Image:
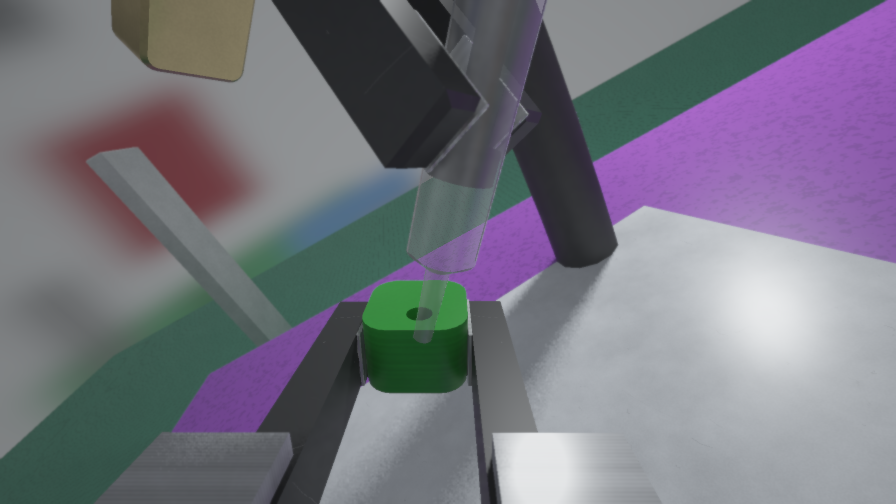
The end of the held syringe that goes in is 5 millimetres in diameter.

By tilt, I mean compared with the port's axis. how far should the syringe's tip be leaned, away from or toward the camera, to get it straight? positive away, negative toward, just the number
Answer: -3°
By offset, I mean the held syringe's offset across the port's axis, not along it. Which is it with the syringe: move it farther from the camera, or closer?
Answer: Move it farther from the camera, 11 mm.
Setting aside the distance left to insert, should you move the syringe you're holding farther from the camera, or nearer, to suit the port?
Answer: Farther
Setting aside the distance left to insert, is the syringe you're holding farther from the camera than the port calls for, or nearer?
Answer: Nearer
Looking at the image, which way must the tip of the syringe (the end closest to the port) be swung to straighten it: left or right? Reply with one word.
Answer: right
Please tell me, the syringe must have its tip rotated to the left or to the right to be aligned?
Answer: To the right.
